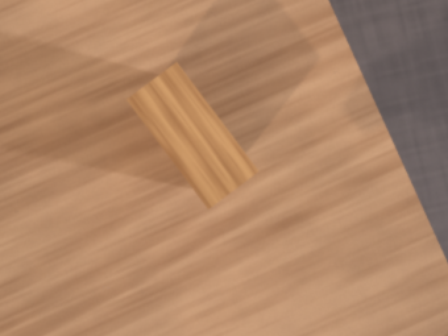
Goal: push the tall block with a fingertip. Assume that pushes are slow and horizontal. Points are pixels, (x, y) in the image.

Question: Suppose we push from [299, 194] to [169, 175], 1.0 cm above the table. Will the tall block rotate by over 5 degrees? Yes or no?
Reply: Yes
